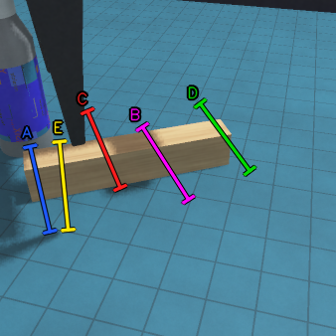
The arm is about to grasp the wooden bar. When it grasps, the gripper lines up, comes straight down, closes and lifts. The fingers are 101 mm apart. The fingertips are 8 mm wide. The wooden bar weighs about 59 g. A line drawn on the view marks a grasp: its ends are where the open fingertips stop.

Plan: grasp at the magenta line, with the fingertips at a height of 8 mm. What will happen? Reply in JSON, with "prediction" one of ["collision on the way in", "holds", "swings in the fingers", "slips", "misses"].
{"prediction": "holds"}
